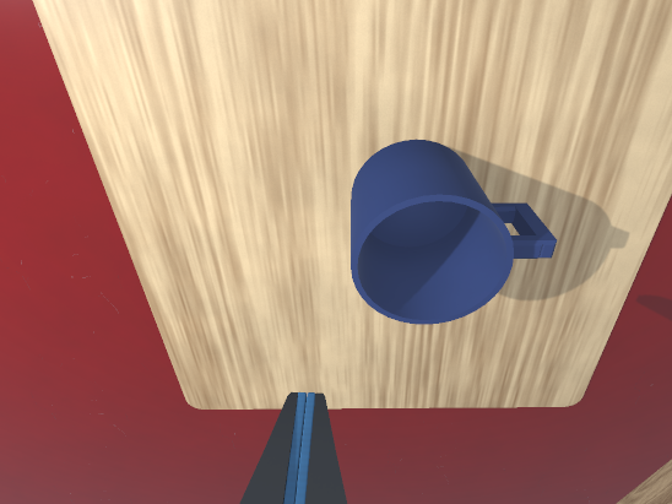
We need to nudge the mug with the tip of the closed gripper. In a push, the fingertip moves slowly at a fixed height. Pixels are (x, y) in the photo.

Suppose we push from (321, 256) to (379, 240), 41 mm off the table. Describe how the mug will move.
It slides along with almost no turn.
